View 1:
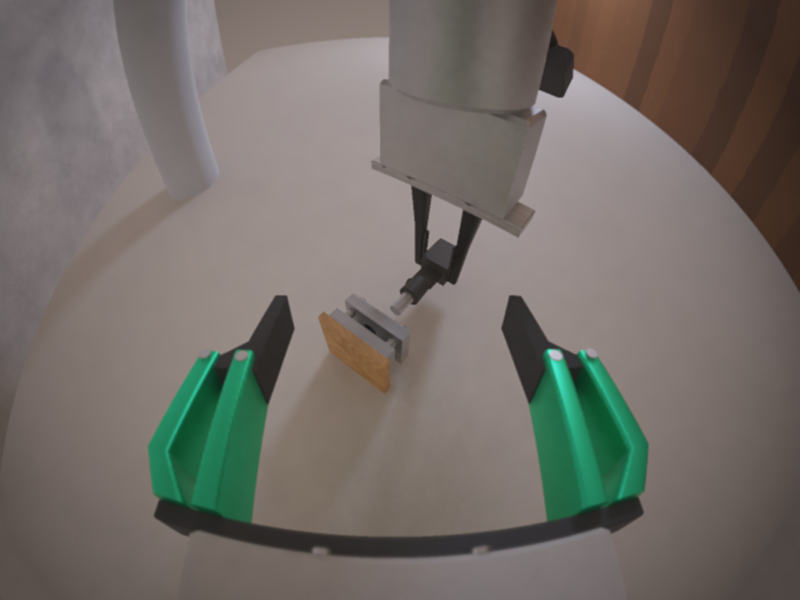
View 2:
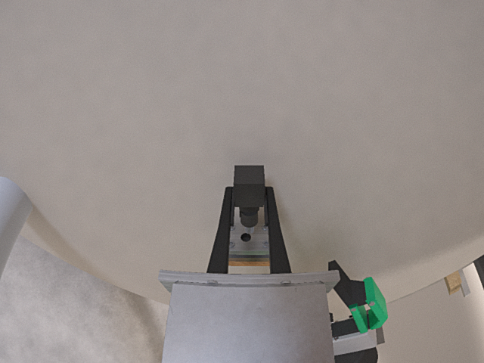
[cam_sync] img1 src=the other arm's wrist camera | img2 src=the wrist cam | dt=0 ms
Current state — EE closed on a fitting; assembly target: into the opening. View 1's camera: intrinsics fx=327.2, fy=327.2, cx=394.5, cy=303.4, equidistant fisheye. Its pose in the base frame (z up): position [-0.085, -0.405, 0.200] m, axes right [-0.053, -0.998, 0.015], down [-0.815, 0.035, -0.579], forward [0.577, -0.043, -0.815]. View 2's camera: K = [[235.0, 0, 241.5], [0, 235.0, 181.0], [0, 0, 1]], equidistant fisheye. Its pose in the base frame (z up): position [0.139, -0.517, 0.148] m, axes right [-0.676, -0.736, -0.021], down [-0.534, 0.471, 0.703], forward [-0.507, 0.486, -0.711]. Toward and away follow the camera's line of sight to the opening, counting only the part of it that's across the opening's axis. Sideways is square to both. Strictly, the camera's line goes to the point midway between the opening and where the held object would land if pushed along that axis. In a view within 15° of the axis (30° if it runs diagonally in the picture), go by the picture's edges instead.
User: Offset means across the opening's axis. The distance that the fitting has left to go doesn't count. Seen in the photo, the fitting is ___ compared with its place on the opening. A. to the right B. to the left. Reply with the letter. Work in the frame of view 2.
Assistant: A
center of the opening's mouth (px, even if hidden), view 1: (378, 321)
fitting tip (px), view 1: (394, 310)
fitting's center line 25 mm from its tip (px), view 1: (420, 284)
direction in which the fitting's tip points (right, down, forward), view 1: [-0.62, 0.64, -0.46]
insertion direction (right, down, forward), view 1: [-0.62, 0.64, -0.46]
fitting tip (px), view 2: (249, 229)
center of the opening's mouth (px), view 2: (245, 237)
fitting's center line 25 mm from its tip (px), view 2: (249, 210)
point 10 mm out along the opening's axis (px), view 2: (245, 230)
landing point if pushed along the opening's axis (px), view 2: (249, 237)
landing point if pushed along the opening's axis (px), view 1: (382, 324)
